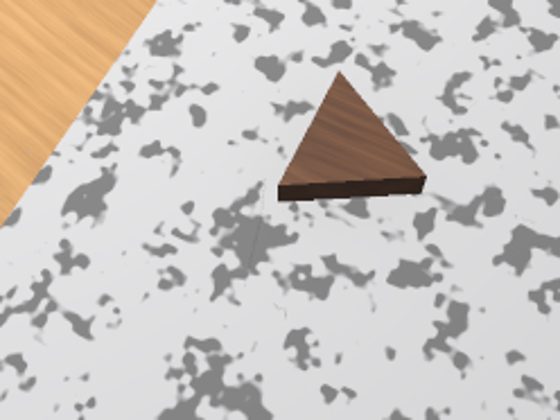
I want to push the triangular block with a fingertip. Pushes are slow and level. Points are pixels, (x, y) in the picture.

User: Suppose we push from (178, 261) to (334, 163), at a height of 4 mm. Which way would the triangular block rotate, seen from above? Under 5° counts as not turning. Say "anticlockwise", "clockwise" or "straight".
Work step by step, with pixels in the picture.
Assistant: In the picture, it goes mostly right.
The center of mass is at (346, 151). Projected to the push's height, it's at (345, 155).
The push's line passes through the center of mass.
Pushing right, through the center of mass, slides it with almost no turn.
Answer: straight
